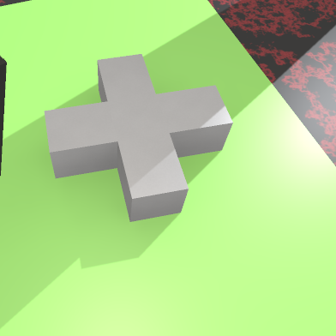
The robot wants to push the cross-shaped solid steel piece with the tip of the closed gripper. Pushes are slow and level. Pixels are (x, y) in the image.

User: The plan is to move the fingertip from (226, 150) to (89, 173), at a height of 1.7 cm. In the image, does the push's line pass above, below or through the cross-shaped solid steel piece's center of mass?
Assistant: Below it

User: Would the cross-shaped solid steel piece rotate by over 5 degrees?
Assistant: Yes
